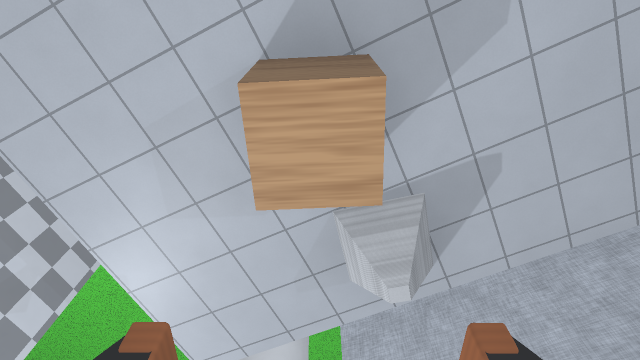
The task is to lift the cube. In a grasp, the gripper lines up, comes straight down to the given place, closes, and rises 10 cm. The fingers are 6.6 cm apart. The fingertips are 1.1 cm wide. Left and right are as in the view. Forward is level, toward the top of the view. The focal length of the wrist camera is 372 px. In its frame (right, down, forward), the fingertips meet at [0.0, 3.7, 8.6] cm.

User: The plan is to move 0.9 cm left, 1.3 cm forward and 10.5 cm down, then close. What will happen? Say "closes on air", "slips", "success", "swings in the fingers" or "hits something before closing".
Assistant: hits something before closing

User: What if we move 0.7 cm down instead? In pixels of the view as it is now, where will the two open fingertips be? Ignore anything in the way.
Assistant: [184, 318] and [452, 319]

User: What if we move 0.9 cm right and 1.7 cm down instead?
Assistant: [229, 288] and [471, 288]

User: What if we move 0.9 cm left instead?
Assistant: [136, 342] and [423, 342]

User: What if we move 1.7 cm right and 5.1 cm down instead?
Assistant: [274, 221] and [462, 222]

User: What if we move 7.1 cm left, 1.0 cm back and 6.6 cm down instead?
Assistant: [61, 221] and [225, 222]
